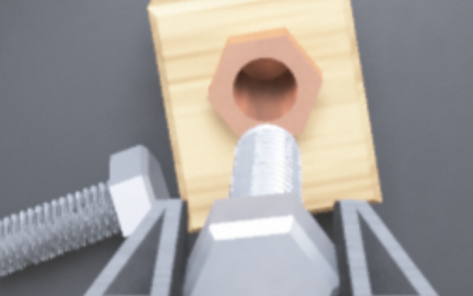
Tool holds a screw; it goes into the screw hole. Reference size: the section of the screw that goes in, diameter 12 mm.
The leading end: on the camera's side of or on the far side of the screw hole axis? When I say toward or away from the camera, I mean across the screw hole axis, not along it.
far side
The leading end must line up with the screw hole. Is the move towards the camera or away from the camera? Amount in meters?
0.005 m towards
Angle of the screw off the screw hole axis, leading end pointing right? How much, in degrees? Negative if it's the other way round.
2
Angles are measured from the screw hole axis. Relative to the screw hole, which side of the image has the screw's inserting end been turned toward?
Right
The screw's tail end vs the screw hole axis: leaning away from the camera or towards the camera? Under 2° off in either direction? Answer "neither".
neither
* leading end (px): [267, 156]
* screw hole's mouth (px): [265, 89]
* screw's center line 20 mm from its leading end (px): [264, 210]
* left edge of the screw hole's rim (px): [232, 90]
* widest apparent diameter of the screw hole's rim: 65 px
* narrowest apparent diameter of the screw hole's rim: 64 px
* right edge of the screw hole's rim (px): [297, 89]
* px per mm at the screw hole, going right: 5.1
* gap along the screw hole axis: 0.019 m
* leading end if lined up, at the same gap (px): [265, 127]
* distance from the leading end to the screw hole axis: 0.005 m
